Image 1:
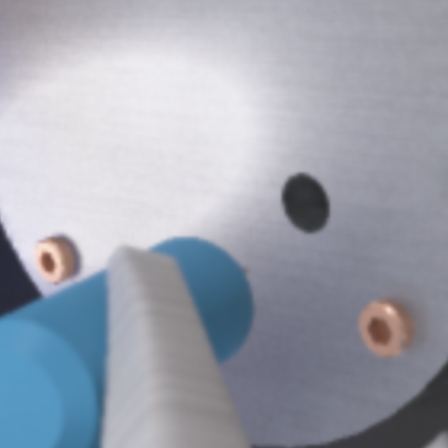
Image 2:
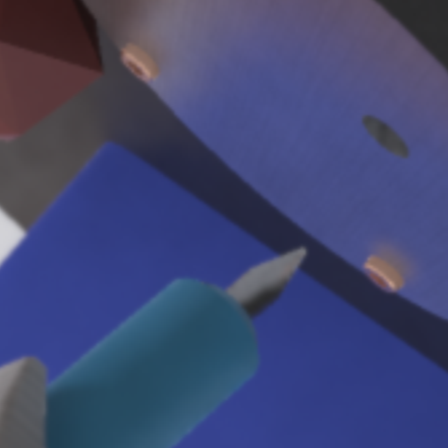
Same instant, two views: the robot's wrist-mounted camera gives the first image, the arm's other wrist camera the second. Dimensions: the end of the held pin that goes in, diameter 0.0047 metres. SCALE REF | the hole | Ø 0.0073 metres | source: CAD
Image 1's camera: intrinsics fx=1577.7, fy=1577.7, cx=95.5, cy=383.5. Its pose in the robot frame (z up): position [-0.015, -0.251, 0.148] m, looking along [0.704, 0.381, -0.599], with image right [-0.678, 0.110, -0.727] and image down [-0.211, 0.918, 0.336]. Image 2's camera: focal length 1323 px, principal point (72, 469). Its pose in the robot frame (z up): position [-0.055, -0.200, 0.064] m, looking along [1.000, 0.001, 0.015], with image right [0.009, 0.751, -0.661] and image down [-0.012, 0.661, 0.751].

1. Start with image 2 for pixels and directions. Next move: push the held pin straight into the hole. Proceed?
No. Swing the held pin's tail end 7 deg right and 21 deg farther from the camera, pivoting on its tip. Move the held pin 1.6 mm left and 6.9 mm farther from the camera. Then guide it straight in.
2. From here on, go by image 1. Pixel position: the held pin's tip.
(246, 270)
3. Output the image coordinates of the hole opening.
(305, 203)
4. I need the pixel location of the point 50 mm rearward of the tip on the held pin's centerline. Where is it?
(22, 400)
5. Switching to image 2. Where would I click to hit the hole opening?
(385, 136)
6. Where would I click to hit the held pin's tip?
(303, 250)
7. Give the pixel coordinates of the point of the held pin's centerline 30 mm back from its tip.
(120, 408)
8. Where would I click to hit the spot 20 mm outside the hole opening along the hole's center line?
(274, 263)
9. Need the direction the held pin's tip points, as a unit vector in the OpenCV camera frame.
[0.71, -0.61, 0.35]
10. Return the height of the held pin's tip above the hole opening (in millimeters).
18.1 mm
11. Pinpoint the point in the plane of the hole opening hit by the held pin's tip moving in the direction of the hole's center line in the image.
(409, 130)
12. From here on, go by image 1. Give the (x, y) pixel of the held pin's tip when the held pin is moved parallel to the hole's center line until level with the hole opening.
(352, 224)
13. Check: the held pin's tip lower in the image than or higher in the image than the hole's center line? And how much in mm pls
lower, 4.3 mm
